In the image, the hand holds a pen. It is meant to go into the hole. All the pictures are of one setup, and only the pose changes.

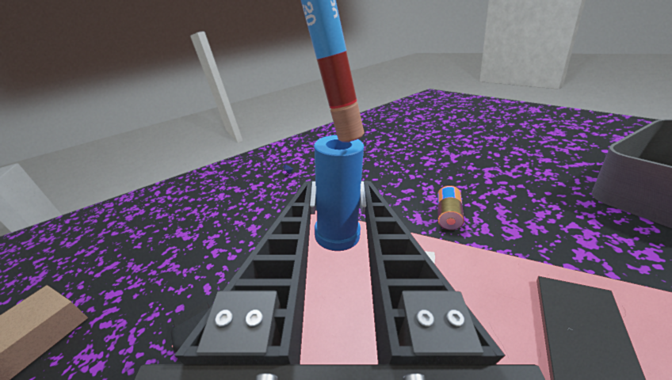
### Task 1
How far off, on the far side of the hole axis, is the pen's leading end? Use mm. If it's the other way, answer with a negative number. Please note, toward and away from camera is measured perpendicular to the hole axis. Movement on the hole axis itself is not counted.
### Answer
-6.5
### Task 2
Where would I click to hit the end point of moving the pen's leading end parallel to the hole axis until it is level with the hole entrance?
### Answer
[350, 151]

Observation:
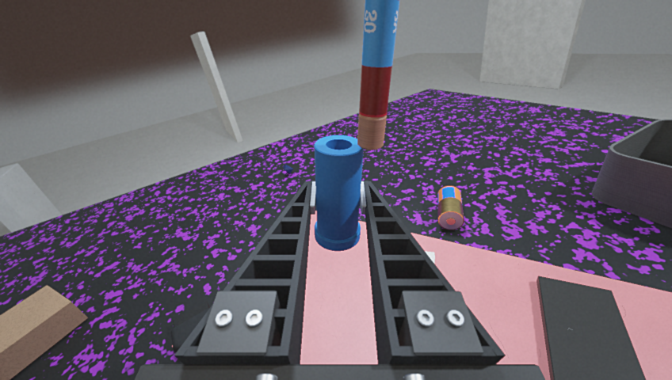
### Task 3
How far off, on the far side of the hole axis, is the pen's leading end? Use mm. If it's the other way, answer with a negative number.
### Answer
-4.1
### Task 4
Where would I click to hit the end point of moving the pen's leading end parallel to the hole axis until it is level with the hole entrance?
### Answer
[369, 149]

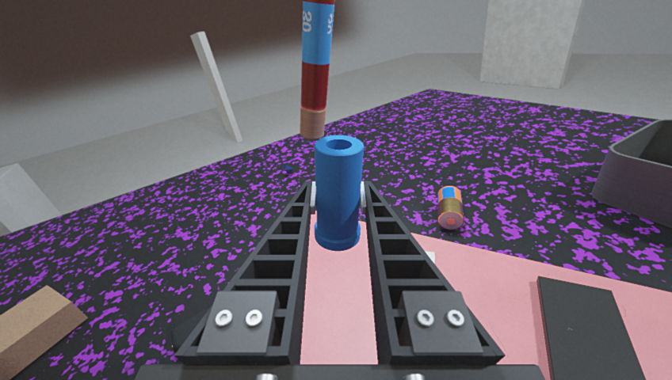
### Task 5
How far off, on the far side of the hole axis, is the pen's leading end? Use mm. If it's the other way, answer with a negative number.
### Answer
7.2
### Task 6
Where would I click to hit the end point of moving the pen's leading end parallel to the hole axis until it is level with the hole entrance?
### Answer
[312, 137]

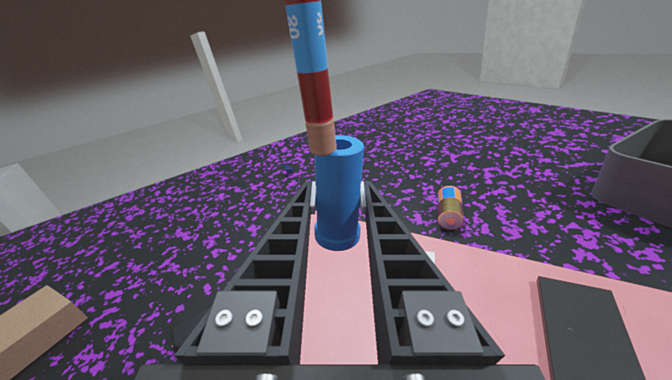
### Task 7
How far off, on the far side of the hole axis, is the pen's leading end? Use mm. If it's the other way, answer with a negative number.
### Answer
-8.6
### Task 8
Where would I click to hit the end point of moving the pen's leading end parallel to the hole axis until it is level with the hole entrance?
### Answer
[323, 152]

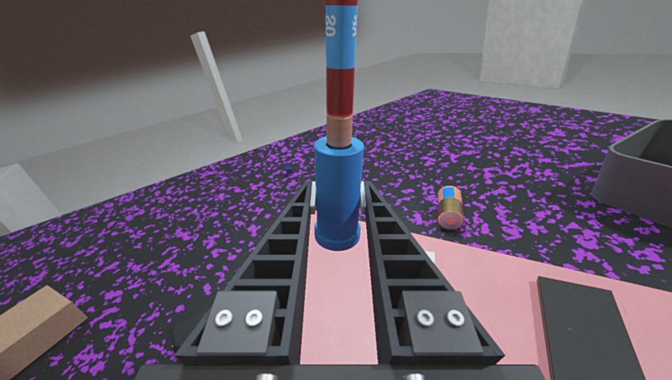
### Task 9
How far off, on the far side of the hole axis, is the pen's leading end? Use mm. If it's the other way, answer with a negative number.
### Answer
0.0
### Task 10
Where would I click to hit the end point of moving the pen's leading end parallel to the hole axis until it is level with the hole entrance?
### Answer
[339, 144]

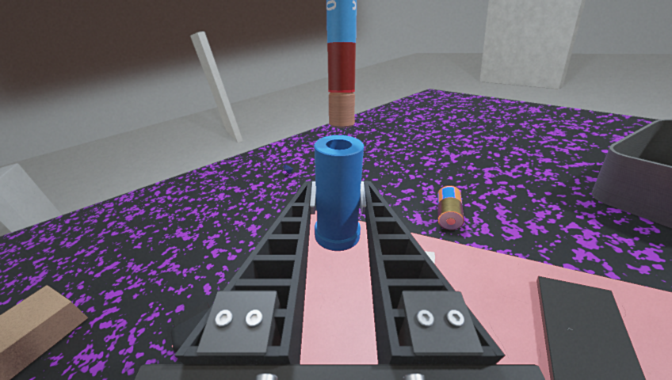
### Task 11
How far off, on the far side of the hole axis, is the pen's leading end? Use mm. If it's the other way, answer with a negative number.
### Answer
1.1
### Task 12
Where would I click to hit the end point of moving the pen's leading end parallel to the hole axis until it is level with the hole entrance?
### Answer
[341, 143]

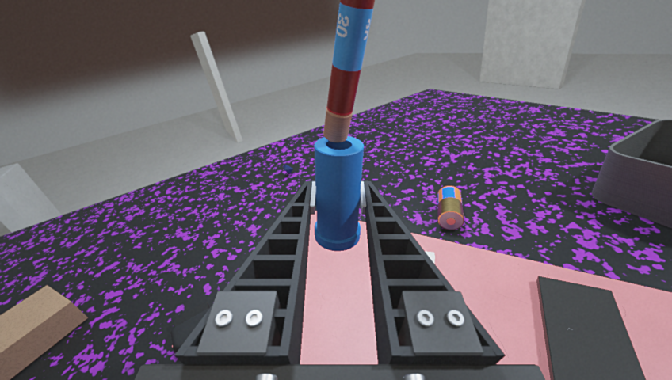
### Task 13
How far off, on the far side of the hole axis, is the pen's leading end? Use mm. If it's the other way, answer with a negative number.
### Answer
3.7
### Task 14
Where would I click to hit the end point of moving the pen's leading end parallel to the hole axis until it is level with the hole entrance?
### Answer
[335, 140]

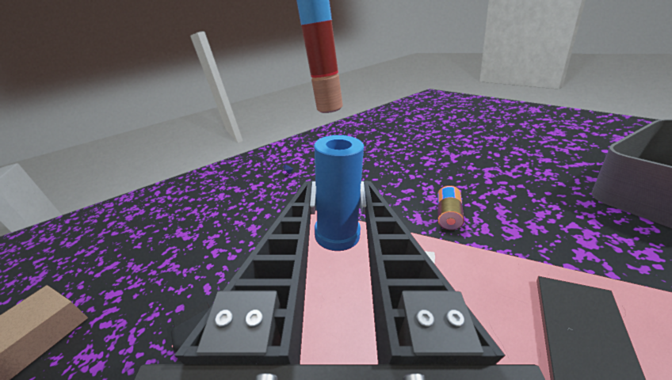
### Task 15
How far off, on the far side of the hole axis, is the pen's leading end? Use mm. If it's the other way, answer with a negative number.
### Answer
1.8
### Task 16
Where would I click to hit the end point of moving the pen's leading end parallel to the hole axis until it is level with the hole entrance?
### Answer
[330, 142]
